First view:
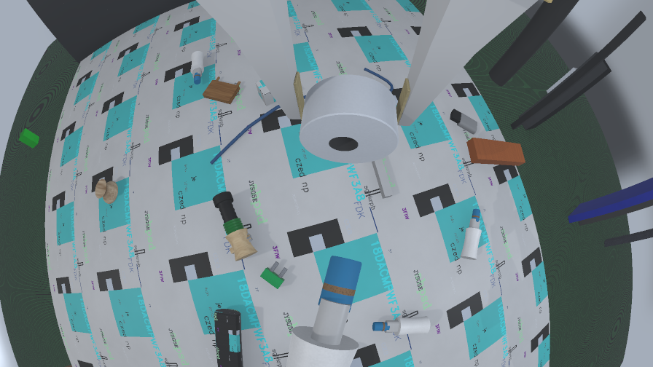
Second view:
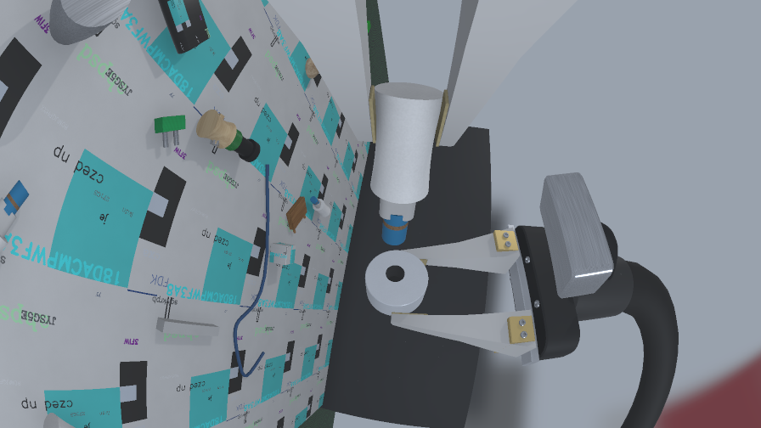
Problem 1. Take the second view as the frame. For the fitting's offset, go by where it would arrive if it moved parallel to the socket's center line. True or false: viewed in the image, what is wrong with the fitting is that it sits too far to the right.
False
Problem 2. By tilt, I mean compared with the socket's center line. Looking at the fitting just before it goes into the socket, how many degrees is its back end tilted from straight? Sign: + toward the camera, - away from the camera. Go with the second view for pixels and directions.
-10°
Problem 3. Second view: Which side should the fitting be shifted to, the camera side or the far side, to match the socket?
The far side, 4 mm.
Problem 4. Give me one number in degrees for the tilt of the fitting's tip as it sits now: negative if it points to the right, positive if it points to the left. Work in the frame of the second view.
+2°
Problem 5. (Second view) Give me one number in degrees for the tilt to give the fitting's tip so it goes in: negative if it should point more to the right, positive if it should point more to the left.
-2°
